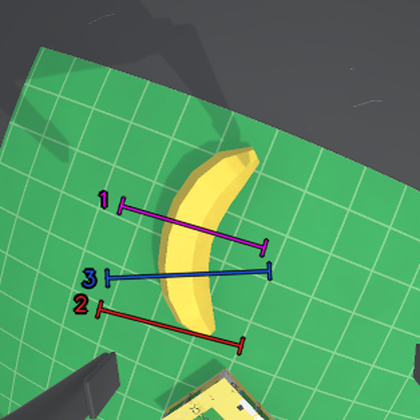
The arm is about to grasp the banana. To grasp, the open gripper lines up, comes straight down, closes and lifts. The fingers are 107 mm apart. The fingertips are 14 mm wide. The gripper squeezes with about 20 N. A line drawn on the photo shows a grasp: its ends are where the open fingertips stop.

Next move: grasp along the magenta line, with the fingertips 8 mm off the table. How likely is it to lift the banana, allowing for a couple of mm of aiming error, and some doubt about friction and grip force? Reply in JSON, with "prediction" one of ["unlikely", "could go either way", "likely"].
{"prediction": "likely"}
